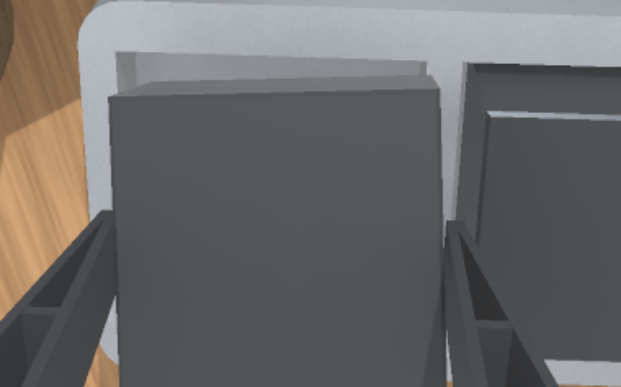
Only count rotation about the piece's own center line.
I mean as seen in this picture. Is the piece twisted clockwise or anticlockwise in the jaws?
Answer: Anticlockwise
